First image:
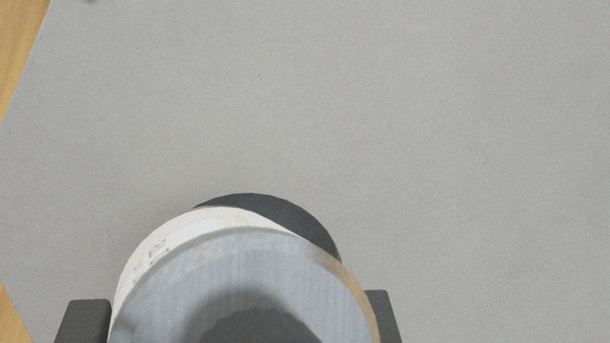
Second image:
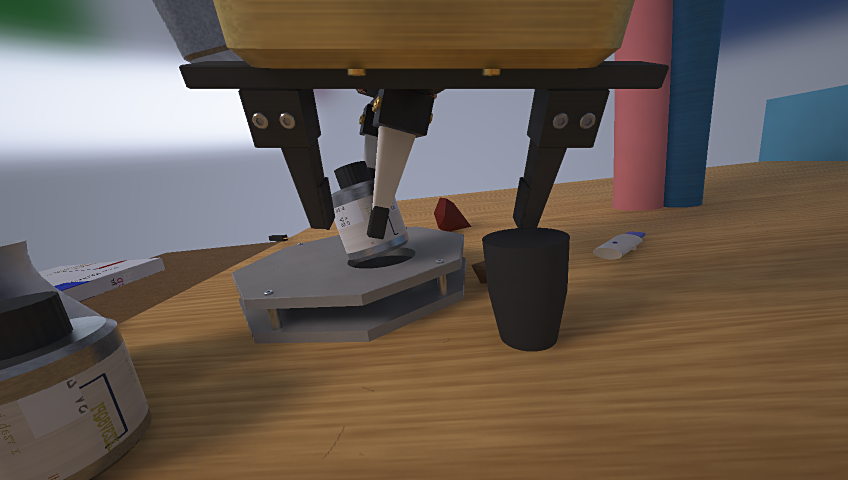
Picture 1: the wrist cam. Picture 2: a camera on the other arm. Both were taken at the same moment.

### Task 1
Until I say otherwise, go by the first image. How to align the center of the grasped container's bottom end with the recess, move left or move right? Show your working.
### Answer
Leading end at (214, 297), recess at (246, 289)
Gap along the axis ≈ 5.2 mm
Pushed straight in, it lands at (214, 286)
Its miss has a component of 31.5 px left
Scale that way ≈ 4.92 px/mm
Offset = 31.5 / 4.92 = 6.4 mm
Answer: Right
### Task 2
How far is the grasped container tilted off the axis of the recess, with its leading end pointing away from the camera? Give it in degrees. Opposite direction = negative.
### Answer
+10
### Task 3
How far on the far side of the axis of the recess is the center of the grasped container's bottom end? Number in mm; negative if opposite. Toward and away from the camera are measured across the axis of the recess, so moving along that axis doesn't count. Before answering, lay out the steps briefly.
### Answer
The first image: leading end at (214, 297), recess at (246, 289)
The second image: leading end at (380, 251), recess at (381, 256)
Let g be the gap along the axis, d the offset away from the first image's camera, and s the offset to the right in the first image
s ≈ -6.4 mm
In the first image it looks 0.9 mm out along the axis: 0.42 g + 0.9 d + 0.06 s = 0.9
In the second image it looks 3.3 mm out along the axis: 0.96 g + 0.03 d + 0.27 s = 3.3
Solving: g = 5.3 mm, d = -1.0 mm
Answer: -1.0
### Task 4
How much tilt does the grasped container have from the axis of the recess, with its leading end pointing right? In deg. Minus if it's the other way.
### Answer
-9
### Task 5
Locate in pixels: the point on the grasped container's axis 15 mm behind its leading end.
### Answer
(226, 320)
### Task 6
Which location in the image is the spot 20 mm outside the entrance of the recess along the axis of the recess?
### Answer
(250, 339)
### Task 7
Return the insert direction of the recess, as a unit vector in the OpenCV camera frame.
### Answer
[-0.14, -0.22, 0.97]
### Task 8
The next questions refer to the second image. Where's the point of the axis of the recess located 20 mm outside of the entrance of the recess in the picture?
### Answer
(377, 224)
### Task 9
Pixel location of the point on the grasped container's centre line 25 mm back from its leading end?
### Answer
(365, 210)
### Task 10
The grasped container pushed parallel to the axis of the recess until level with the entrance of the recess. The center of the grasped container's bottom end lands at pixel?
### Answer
(381, 259)
